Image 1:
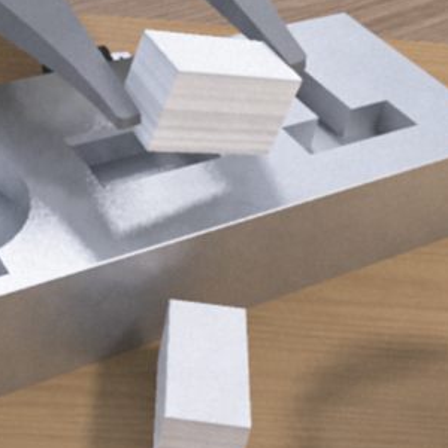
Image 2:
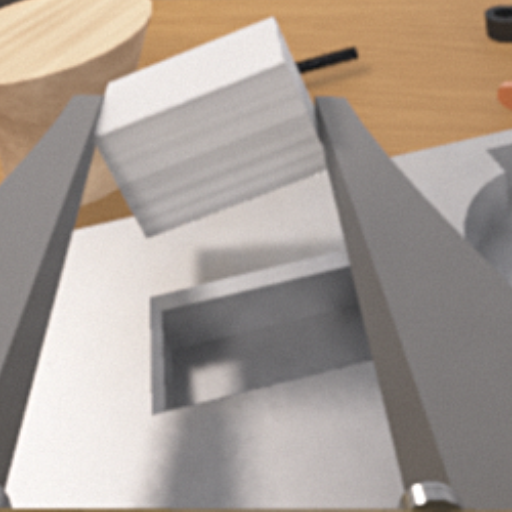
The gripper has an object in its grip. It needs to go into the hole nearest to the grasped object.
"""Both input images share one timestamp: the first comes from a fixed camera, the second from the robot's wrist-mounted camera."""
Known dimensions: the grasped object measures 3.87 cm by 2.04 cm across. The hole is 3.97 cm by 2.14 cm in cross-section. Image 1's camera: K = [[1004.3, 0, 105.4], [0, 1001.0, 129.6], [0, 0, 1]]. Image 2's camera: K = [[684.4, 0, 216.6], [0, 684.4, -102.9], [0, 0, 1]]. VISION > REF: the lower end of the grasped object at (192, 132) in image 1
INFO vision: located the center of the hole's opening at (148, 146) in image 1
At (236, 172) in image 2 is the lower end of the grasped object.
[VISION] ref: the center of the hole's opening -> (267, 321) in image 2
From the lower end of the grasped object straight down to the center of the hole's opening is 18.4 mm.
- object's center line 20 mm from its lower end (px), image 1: (218, 69)
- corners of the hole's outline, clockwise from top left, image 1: (72, 140), (185, 113), (223, 151), (106, 183)
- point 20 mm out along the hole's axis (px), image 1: (156, 90)
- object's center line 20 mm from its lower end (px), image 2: (197, 91)
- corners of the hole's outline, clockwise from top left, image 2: (159, 302), (353, 255), (391, 344), (162, 401)
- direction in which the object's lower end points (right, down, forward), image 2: [0.40, 0.89, 0.22]
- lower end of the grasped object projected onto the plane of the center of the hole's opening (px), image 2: (251, 247)
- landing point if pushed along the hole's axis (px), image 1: (182, 184)
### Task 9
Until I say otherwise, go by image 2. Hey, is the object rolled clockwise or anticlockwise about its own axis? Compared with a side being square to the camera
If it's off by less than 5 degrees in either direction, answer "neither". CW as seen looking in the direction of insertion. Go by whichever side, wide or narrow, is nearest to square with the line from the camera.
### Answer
clockwise
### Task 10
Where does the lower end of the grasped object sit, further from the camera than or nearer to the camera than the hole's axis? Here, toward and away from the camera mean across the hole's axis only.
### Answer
further
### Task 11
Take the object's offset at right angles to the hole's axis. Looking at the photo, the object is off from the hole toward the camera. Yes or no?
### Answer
No
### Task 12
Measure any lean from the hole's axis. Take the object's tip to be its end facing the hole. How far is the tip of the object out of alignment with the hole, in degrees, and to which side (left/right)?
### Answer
13 degrees, right
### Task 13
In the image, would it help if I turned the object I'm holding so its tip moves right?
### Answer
No
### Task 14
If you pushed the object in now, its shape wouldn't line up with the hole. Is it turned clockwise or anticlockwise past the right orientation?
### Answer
It's turned clockwise past it.
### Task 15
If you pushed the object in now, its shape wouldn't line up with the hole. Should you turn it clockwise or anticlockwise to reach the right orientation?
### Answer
Turn it anticlockwise.
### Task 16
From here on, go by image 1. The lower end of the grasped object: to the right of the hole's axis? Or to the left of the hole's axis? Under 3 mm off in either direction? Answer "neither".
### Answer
right
